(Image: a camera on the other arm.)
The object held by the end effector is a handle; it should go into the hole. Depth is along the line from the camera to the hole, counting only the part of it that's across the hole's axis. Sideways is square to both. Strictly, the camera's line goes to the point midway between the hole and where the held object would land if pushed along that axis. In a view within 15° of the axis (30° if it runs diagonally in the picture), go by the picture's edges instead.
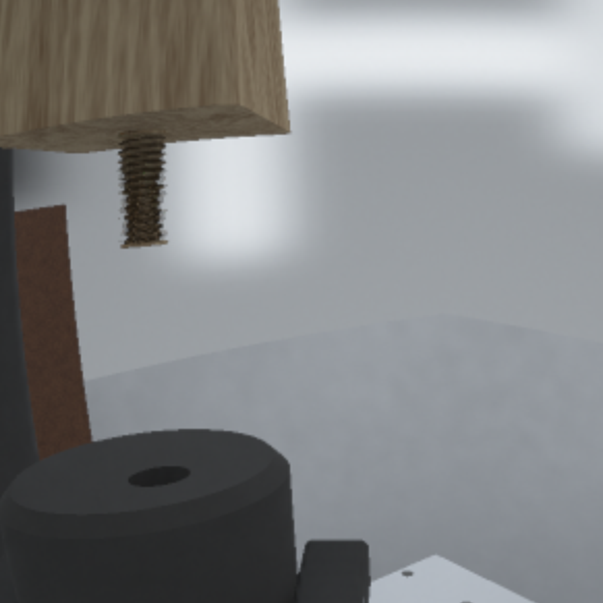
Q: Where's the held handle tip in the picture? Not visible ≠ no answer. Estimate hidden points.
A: [144, 246]
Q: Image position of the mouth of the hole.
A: [159, 476]
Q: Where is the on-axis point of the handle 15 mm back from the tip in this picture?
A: [141, 122]
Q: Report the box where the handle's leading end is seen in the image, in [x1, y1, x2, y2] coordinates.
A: [120, 243, 168, 248]
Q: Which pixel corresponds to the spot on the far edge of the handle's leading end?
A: [144, 245]
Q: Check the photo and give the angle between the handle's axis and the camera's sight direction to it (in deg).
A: 88
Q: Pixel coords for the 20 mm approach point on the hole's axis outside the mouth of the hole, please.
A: [142, 304]
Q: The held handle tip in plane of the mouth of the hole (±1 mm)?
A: No
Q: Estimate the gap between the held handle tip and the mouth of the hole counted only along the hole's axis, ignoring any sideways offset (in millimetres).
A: 26.5
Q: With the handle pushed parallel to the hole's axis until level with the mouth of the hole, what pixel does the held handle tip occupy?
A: [162, 459]
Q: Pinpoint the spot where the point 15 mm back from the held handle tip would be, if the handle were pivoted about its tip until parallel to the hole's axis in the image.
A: [140, 122]
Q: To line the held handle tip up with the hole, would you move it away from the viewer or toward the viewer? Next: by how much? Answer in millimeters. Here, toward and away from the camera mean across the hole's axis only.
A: 6.7 mm toward
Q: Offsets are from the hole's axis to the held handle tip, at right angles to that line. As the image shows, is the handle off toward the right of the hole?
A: Yes
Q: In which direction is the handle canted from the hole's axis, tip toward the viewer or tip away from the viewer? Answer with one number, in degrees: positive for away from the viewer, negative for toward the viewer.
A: 2
